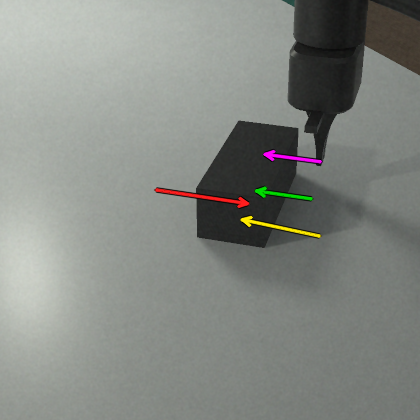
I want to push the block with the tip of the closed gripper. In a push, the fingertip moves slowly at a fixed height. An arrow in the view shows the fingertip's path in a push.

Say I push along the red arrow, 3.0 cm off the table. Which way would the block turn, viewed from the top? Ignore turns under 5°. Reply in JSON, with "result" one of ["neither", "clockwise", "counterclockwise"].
{"result": "counterclockwise"}
